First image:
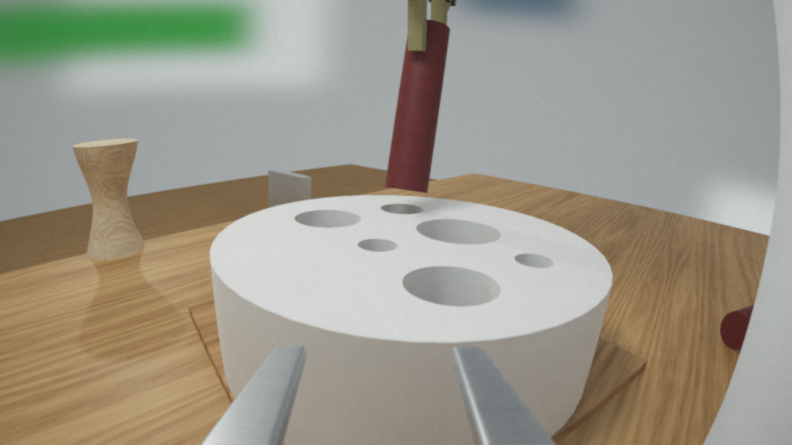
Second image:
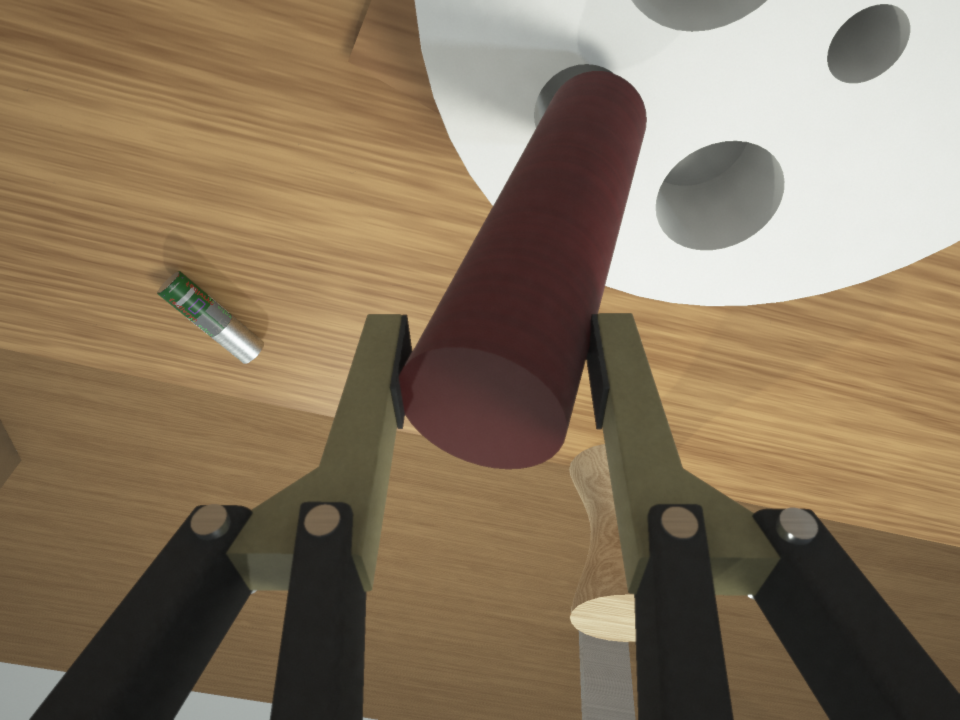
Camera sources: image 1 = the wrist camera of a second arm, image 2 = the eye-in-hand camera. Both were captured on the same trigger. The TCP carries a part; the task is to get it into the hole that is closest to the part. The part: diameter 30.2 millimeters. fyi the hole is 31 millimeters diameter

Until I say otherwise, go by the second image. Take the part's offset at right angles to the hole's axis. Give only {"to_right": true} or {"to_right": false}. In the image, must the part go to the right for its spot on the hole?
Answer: {"to_right": false}

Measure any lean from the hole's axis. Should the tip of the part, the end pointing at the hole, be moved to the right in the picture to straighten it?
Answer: No

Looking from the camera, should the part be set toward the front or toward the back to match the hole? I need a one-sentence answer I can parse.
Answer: It should be set toward the back.

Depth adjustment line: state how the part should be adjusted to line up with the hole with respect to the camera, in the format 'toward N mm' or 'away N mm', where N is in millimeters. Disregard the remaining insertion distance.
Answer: away 2.8 mm

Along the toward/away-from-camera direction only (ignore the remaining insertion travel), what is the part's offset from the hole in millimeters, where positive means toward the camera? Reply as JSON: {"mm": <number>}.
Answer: {"mm": 2.8}
